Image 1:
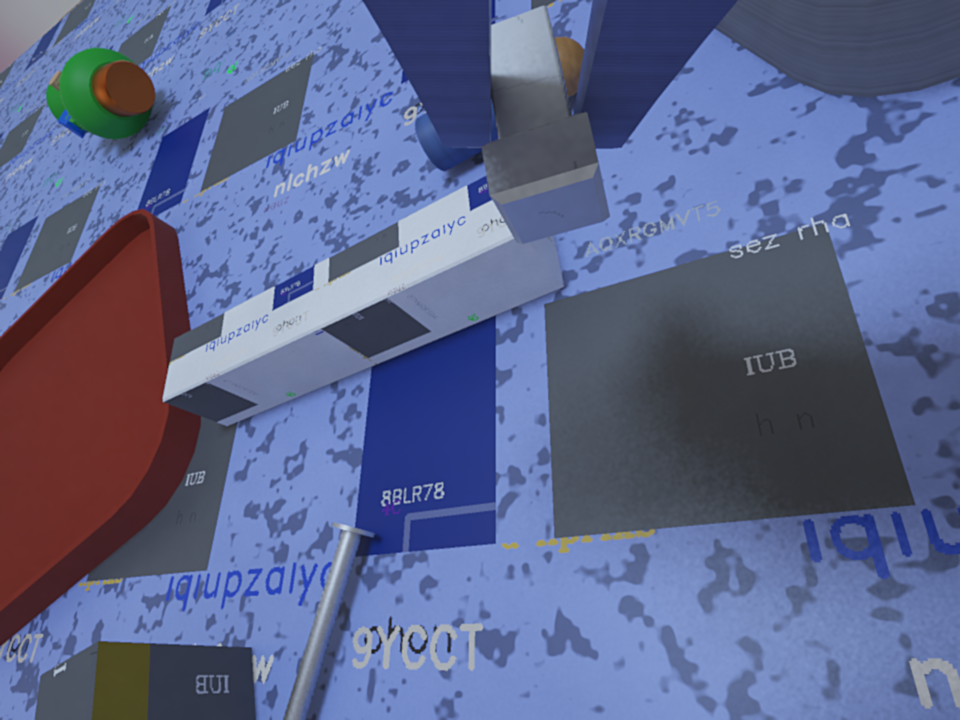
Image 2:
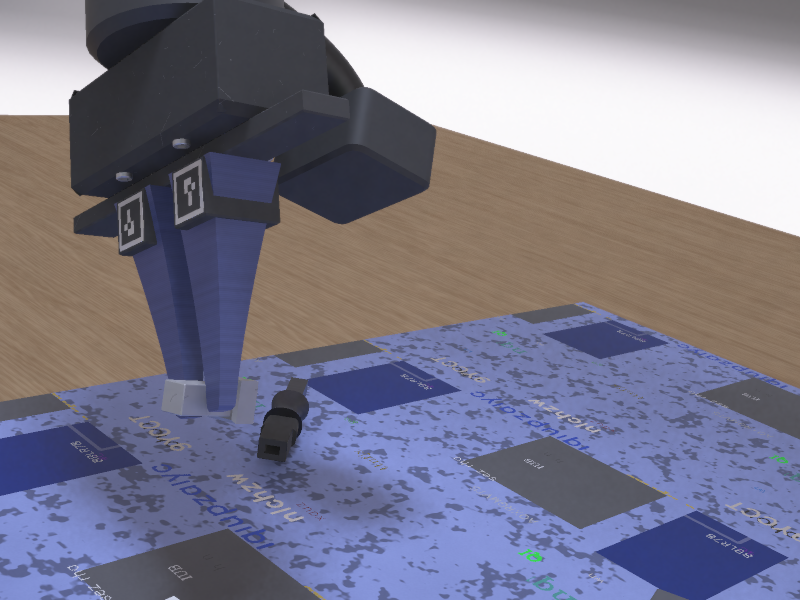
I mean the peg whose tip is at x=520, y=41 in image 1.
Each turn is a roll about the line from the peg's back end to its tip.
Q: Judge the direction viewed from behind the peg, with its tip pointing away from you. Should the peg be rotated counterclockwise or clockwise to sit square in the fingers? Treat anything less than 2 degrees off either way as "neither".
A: Clockwise
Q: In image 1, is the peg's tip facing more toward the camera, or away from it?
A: Away
